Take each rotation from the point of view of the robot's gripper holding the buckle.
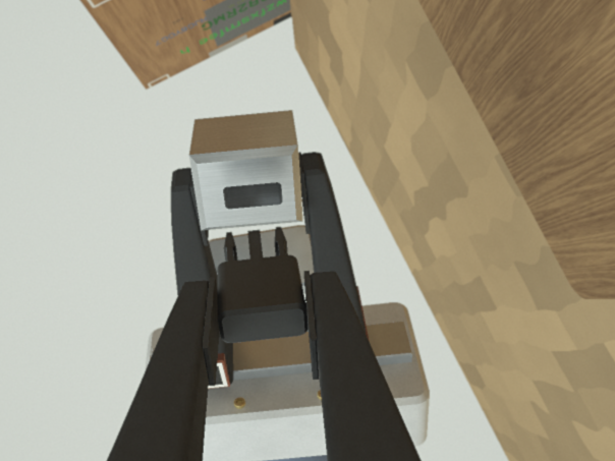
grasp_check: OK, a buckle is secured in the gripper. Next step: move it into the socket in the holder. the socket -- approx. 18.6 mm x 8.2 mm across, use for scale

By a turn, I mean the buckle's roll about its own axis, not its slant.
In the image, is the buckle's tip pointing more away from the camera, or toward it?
Away
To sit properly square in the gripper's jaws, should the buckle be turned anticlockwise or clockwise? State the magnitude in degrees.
0.0 degrees
